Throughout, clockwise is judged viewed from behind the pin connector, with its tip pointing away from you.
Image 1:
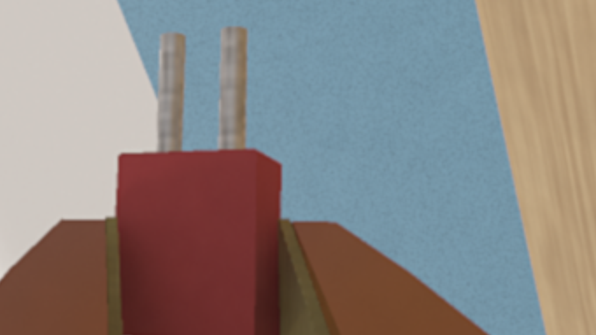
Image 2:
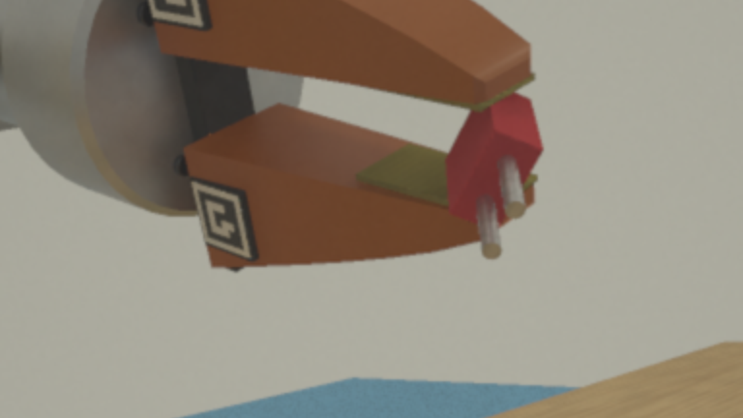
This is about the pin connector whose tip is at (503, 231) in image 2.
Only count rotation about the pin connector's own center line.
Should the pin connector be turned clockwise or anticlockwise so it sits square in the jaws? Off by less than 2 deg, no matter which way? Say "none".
clockwise
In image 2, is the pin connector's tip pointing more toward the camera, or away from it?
toward
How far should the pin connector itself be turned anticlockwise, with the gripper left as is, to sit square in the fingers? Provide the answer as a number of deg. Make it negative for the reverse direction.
-29
